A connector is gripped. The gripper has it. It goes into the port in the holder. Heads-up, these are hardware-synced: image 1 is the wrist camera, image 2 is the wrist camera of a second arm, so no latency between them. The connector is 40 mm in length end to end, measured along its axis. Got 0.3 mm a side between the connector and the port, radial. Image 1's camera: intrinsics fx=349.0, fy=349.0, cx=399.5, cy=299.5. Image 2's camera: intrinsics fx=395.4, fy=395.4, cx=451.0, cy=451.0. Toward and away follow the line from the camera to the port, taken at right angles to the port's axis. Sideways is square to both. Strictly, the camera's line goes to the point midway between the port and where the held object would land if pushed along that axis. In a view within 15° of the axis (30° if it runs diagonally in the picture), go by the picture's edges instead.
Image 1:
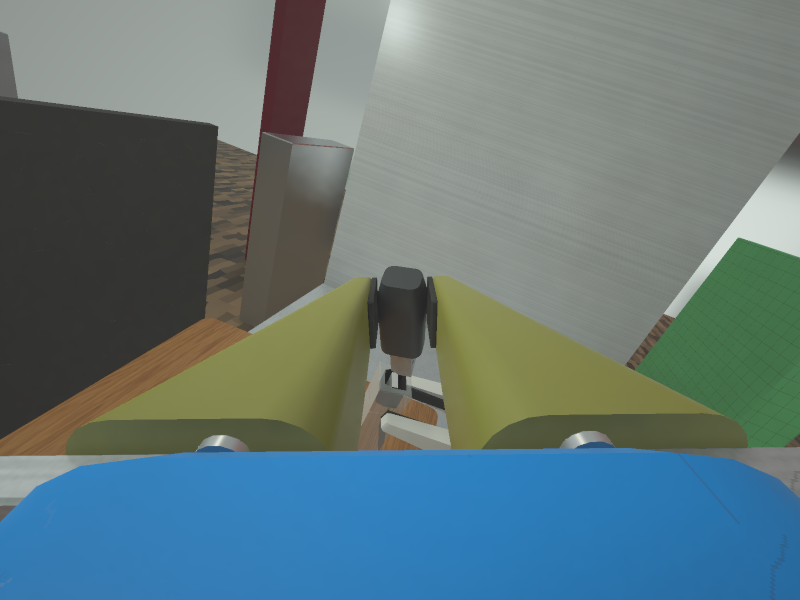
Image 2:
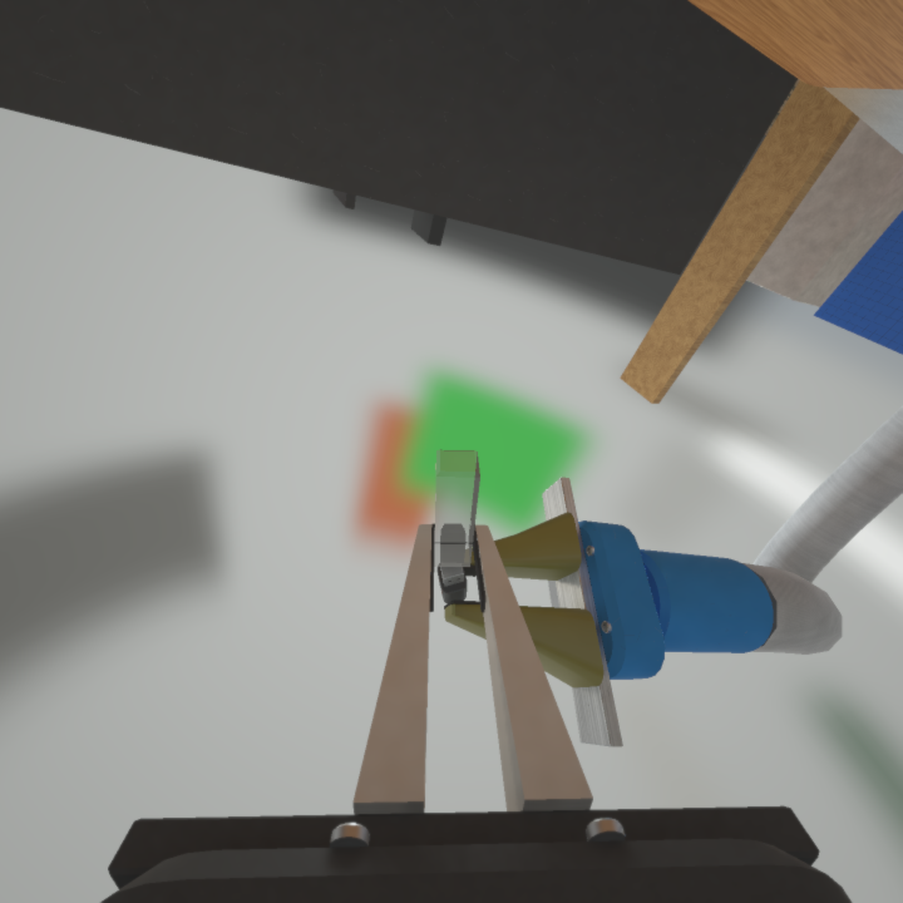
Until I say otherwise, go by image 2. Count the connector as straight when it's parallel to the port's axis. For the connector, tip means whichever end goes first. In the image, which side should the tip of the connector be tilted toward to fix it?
Right
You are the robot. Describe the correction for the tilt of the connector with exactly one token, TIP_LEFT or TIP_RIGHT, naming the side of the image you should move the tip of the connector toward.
TIP_RIGHT
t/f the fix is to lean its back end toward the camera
true
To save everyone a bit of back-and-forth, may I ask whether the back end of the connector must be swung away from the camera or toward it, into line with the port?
Toward
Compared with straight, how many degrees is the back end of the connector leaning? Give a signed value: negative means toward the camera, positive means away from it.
+20°
